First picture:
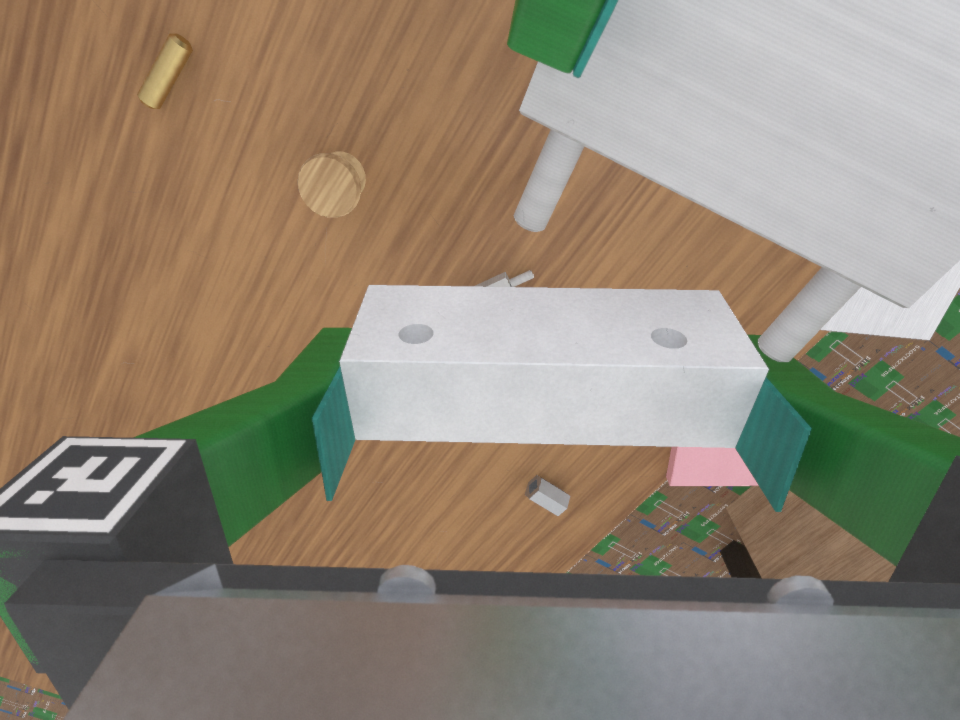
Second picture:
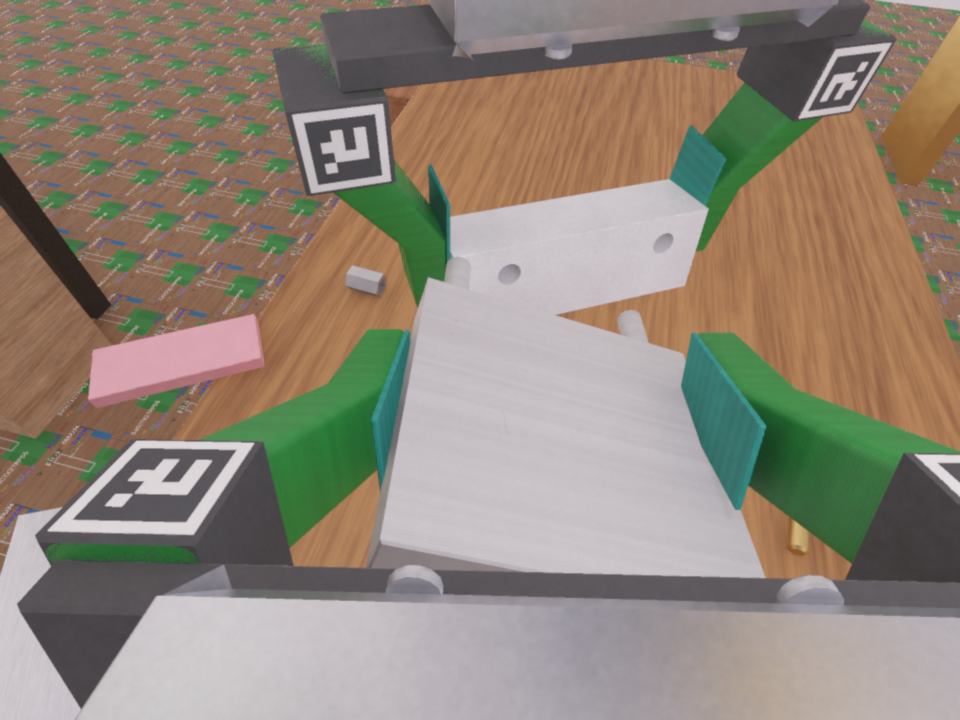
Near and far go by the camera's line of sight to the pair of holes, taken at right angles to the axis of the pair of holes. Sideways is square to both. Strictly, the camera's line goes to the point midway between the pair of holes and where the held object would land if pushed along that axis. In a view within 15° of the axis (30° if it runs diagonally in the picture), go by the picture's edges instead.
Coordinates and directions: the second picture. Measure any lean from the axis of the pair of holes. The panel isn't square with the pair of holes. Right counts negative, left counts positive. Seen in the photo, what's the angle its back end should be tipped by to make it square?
-16°

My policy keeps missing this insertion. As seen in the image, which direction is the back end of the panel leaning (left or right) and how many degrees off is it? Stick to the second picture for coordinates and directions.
Left, 16 degrees

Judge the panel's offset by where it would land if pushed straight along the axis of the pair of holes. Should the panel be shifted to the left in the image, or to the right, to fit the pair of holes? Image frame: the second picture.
It should be shifted to the right.

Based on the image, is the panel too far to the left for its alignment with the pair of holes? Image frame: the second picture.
Yes

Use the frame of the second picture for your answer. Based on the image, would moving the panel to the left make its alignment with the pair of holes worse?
Yes

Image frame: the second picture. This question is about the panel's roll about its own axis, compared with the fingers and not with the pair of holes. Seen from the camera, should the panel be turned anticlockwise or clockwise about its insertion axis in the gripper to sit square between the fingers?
Anticlockwise

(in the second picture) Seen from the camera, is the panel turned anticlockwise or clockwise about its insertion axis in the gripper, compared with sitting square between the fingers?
Clockwise

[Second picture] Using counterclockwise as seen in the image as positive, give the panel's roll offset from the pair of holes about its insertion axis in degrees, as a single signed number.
-20

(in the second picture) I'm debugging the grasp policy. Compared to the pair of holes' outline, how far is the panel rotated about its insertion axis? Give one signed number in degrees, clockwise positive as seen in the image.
20°

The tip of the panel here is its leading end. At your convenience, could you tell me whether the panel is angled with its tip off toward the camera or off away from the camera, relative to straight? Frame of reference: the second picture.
Away

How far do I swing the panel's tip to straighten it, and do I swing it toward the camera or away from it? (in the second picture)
13°, toward the camera

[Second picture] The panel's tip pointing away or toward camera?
away
